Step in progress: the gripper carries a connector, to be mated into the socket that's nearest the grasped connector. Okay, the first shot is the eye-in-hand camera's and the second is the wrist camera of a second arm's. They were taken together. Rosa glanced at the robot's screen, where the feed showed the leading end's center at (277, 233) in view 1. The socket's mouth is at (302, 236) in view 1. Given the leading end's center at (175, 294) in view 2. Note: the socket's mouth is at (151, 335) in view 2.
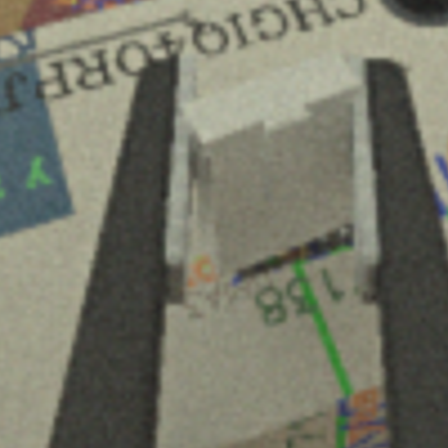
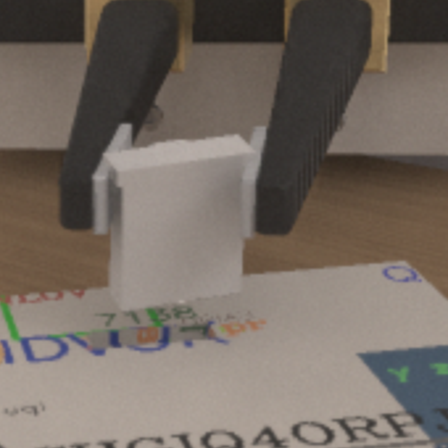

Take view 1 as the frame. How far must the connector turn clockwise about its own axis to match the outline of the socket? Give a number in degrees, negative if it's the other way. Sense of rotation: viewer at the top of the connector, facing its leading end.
6
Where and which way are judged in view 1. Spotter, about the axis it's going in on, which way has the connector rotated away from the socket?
Counterclockwise
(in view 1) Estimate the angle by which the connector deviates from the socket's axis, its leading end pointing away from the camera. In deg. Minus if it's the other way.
-7
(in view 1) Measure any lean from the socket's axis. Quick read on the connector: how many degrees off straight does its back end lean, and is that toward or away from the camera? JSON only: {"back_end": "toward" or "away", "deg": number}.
{"back_end": "away", "deg": 7}
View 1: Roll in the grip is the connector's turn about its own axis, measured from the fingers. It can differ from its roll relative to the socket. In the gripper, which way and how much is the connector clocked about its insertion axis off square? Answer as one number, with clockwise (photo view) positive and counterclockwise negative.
-26°
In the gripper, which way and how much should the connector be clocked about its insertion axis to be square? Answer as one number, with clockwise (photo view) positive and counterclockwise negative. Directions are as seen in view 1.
26°
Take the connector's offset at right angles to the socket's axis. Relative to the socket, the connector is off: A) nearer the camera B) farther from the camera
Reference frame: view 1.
A
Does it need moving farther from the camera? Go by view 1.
Yes.
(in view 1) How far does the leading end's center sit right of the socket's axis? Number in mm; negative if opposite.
-2.6
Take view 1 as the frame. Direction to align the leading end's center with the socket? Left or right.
Right
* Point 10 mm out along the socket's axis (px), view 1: (303, 179)
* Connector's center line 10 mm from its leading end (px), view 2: (177, 222)
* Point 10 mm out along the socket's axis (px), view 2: (151, 260)
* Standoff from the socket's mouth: 4.6 mm
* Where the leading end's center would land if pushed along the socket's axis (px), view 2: (174, 328)
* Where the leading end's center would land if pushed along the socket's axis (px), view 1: (277, 259)
